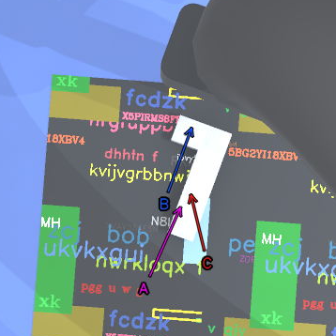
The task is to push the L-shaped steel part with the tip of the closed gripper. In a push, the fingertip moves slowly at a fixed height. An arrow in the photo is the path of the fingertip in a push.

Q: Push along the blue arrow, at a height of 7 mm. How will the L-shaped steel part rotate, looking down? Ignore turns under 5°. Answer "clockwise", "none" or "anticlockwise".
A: clockwise
